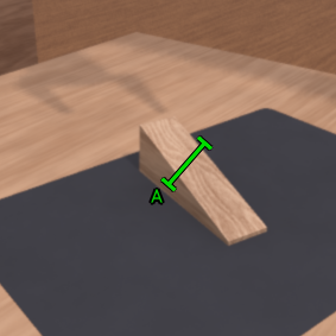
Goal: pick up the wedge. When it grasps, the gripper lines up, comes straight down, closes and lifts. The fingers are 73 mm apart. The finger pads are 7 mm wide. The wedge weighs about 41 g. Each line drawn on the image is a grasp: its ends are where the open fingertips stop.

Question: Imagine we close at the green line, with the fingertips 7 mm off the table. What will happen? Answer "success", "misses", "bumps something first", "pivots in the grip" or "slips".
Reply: bumps something first
